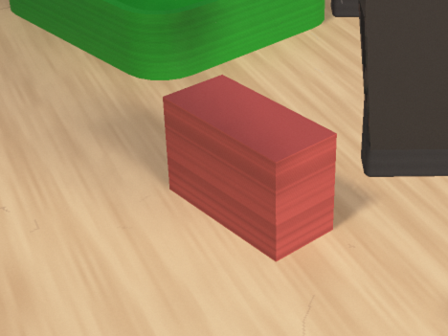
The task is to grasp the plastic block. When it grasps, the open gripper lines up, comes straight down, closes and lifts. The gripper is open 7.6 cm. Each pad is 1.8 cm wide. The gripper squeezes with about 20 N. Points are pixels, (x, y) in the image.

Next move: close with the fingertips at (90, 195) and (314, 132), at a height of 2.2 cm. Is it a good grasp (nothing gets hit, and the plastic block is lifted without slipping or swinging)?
Yes
